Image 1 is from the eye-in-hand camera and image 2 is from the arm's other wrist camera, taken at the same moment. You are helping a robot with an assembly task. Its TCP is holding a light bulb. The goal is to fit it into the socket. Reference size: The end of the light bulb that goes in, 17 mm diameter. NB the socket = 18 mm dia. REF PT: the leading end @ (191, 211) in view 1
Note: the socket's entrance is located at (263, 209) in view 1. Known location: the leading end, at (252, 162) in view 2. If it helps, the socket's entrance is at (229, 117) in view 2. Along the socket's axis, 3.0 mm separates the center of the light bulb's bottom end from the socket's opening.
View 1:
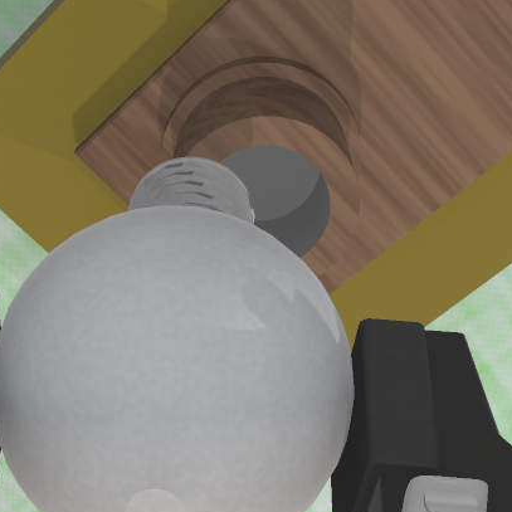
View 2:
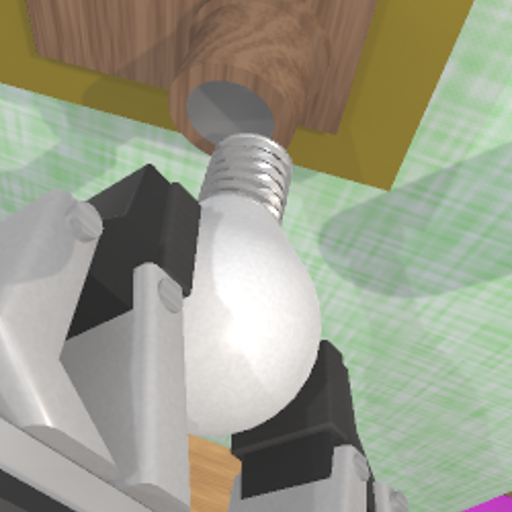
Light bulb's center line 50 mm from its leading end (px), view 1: (162, 454)
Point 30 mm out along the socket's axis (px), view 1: (270, 311)
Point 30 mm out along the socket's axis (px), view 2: (178, 236)
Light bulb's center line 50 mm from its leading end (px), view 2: (194, 379)
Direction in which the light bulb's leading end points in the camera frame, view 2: [0.24, -0.82, 0.51]
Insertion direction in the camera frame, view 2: [0.33, -0.82, 0.46]
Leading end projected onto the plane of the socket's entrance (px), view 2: (256, 151)
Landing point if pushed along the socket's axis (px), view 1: (192, 202)
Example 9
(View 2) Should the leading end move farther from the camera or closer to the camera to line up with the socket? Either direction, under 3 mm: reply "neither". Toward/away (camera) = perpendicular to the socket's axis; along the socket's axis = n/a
Closer
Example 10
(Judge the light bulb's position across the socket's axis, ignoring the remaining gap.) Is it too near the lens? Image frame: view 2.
No
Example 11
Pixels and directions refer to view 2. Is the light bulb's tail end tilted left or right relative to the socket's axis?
Right
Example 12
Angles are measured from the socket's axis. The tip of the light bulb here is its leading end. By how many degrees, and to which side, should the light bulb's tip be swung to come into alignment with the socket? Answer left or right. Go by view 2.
5 degrees, right
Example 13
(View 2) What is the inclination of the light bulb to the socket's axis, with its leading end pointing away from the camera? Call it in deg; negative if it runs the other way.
+4
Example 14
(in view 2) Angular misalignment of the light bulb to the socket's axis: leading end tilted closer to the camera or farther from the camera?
Farther
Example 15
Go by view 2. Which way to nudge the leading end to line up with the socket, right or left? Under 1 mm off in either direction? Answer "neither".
Left
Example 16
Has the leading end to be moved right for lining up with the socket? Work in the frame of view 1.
Yes
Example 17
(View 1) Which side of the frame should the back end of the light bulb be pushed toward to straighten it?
Right
